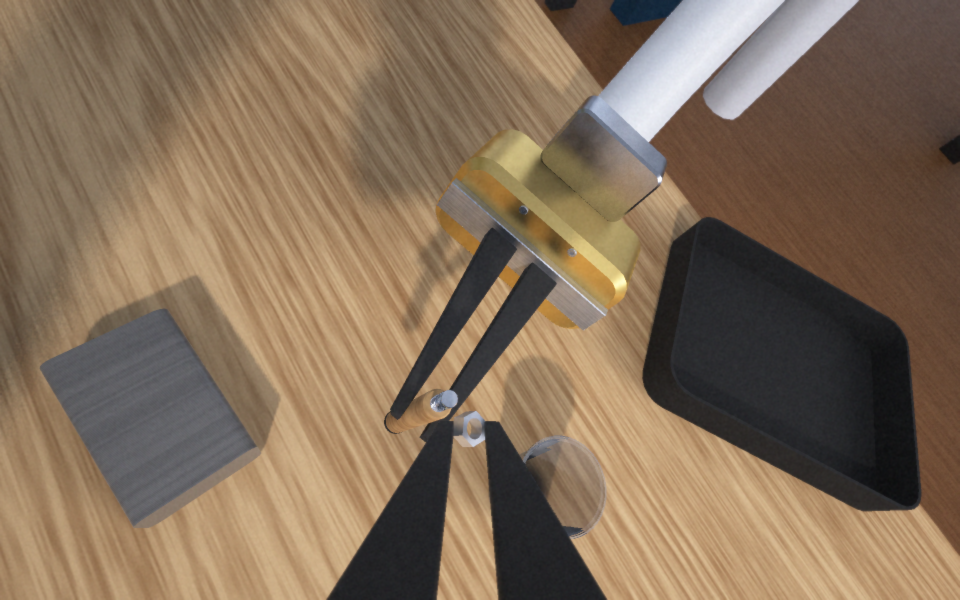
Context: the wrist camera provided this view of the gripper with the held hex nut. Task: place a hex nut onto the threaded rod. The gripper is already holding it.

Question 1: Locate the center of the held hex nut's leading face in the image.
(463, 429)
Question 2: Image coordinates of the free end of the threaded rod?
(449, 398)
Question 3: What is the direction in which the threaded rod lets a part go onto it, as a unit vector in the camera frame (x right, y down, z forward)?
[-0.37, 0.31, 0.87]
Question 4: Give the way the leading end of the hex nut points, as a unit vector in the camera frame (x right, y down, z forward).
[-0.69, 0.21, 0.69]
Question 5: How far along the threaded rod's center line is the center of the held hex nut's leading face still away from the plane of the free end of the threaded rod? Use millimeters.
1.8 mm
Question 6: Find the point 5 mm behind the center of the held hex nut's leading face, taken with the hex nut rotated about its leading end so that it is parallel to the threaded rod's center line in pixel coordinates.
(469, 427)
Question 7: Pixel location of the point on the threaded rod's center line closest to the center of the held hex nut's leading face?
(451, 398)
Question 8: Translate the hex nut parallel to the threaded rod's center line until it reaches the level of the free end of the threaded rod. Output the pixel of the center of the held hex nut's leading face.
(461, 429)
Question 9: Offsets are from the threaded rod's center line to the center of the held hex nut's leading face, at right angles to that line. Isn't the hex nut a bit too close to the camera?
No
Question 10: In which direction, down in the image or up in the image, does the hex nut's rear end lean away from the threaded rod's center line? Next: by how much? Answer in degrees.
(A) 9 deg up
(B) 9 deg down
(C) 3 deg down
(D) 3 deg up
B
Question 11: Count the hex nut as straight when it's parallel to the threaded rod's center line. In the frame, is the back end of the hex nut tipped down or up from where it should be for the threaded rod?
down
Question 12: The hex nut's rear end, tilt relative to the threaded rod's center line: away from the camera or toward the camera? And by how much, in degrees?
away, 20 deg
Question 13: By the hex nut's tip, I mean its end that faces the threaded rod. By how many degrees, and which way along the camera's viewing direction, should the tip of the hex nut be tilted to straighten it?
20° away from the camera
